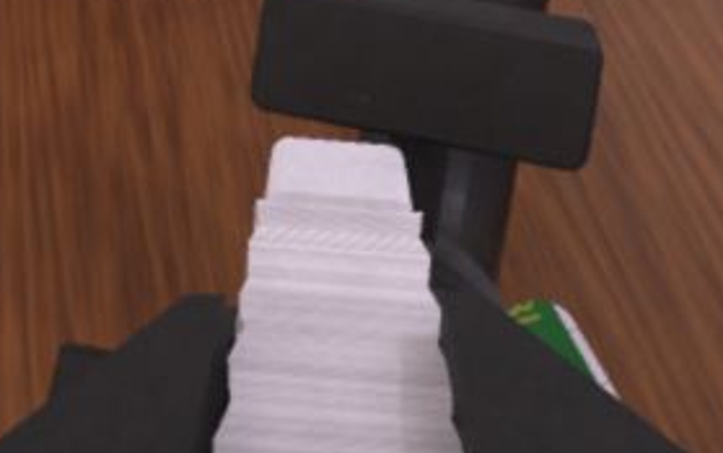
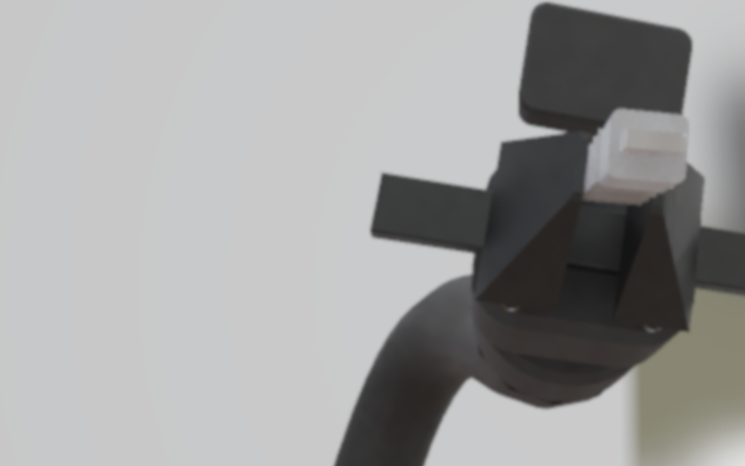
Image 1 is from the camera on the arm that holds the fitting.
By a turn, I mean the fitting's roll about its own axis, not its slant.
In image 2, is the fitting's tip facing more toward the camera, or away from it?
toward

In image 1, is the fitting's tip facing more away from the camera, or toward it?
away

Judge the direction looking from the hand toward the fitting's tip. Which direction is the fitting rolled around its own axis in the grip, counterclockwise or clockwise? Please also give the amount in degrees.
clockwise, 5°
